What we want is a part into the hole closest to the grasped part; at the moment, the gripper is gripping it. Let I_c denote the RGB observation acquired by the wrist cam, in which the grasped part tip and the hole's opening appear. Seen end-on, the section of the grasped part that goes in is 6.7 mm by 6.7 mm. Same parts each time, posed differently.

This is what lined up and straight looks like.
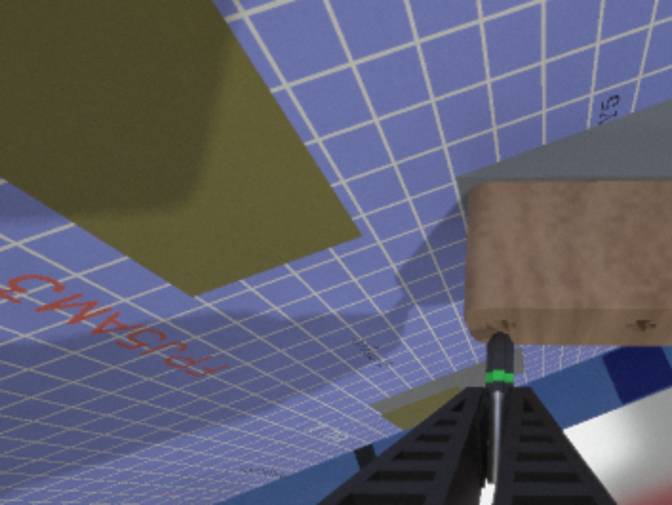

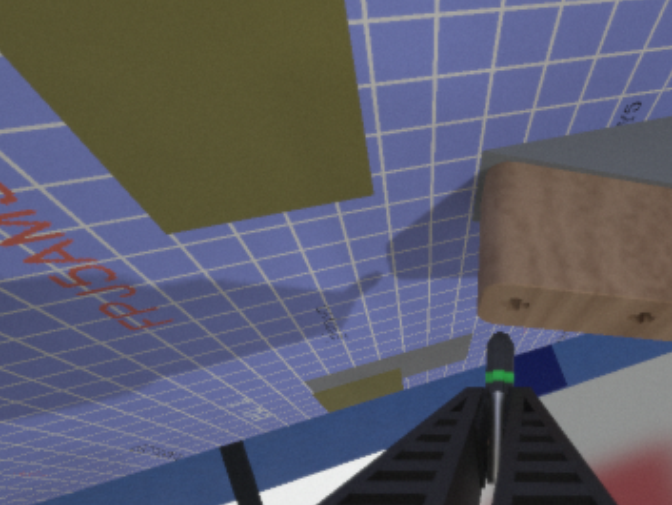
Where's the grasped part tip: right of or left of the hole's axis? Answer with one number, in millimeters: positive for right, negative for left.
-3.2

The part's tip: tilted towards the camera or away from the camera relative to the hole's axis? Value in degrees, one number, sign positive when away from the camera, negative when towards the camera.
0

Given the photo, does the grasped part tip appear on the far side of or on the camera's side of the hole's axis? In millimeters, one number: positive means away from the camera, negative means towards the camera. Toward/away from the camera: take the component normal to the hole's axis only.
-0.5
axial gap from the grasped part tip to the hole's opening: 8.5 mm

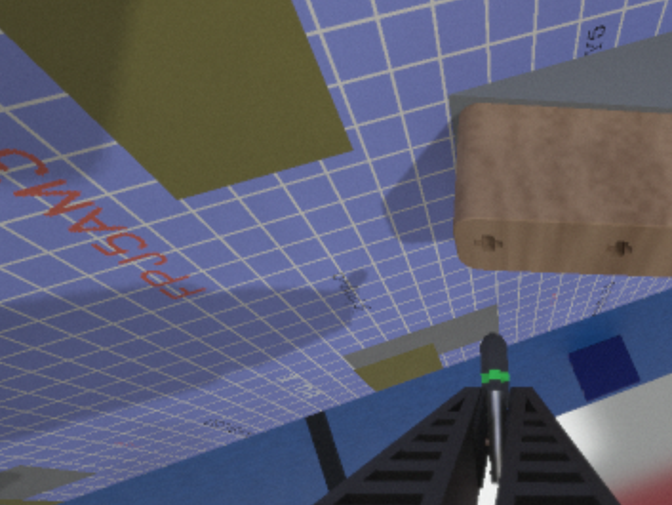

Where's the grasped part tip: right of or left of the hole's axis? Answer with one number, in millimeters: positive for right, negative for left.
2.0

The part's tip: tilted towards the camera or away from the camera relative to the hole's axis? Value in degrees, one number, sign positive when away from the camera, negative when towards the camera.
3

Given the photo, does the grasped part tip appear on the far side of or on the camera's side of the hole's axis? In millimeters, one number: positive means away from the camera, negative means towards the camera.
-0.3
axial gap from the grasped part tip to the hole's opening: 25.7 mm

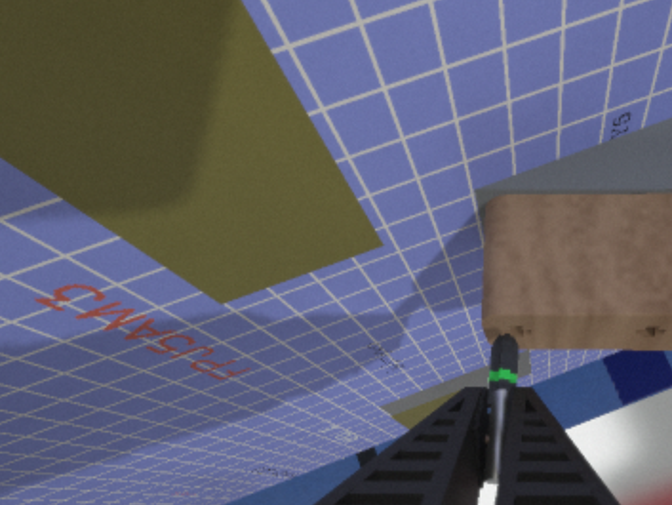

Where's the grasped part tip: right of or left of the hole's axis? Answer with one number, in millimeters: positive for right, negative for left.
-2.7

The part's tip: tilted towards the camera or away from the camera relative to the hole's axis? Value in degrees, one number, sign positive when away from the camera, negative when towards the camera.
5

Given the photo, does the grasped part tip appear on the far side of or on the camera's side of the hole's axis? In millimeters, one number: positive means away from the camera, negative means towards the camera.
-3.3
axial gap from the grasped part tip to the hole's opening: 2.8 mm

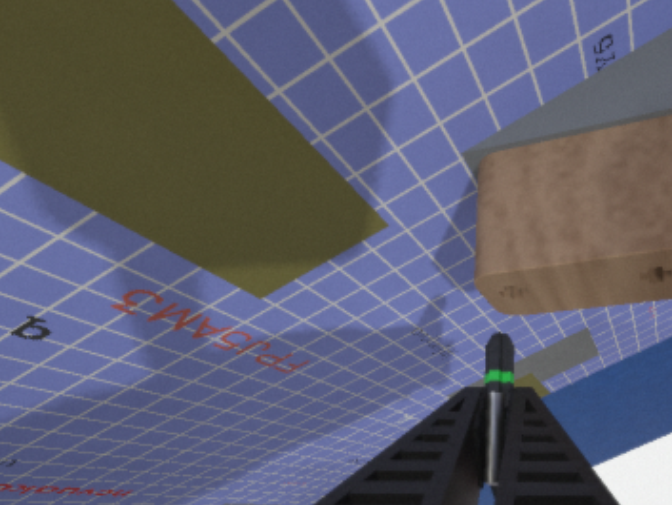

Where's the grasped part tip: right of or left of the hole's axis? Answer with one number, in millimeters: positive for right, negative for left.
-3.3

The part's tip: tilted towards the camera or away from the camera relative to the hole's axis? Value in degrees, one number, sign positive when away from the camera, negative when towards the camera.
0

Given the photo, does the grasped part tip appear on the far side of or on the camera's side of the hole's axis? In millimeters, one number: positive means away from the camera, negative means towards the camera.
0.8
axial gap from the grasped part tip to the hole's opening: 11.2 mm

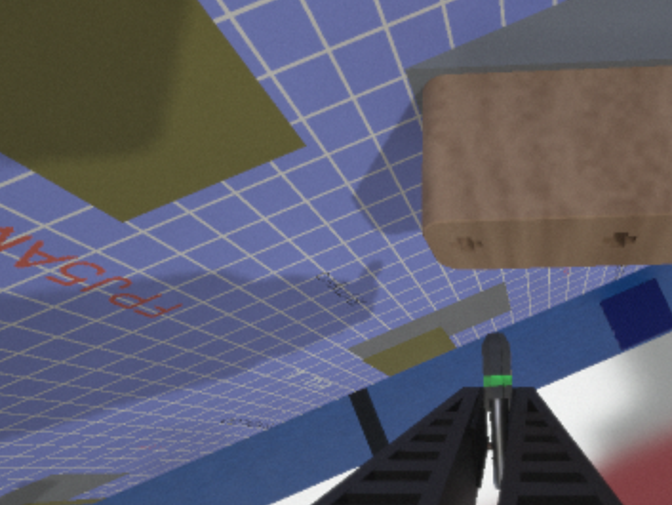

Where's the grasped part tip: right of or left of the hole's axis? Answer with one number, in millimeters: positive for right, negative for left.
6.7

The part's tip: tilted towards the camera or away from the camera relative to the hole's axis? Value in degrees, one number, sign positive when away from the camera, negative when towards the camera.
-6

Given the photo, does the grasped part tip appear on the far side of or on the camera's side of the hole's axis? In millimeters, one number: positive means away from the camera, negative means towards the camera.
6.9
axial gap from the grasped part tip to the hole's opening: 18.7 mm

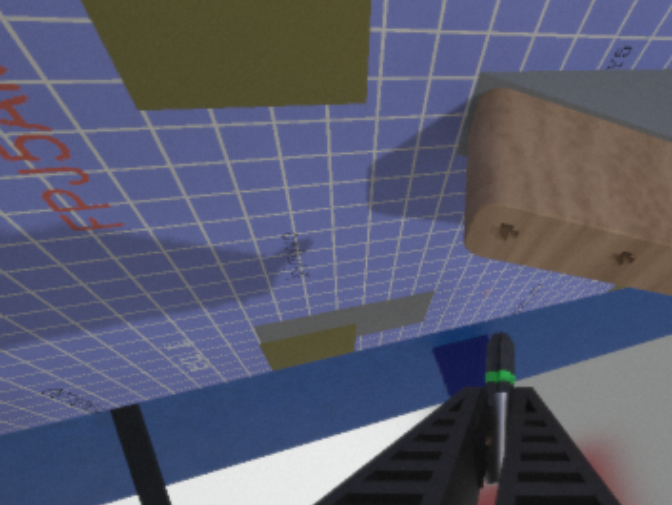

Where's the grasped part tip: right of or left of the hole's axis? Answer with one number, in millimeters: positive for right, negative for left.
0.0

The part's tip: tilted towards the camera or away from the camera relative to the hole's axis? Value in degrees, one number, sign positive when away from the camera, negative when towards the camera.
0

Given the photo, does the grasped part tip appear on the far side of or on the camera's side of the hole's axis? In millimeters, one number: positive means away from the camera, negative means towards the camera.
1.4
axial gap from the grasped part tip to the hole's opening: 27.6 mm

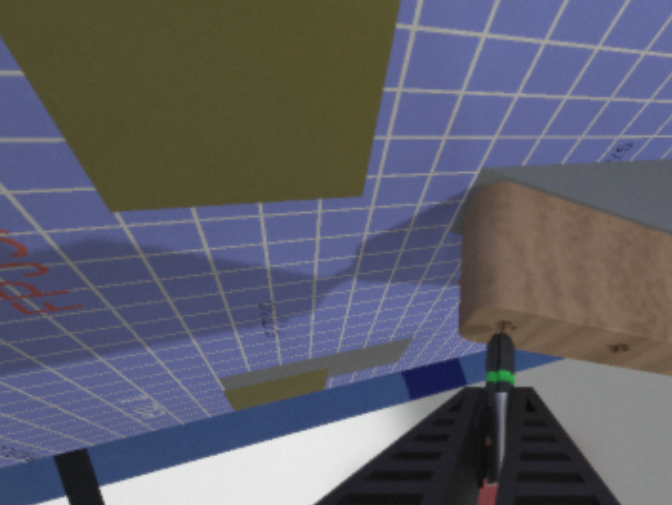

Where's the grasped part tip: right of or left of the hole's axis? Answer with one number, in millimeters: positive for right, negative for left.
-0.1

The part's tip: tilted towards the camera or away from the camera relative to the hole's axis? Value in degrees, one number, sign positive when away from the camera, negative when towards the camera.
0

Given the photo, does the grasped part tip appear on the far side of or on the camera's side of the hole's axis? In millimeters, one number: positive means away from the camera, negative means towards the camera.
-0.1
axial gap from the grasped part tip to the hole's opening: 2.3 mm
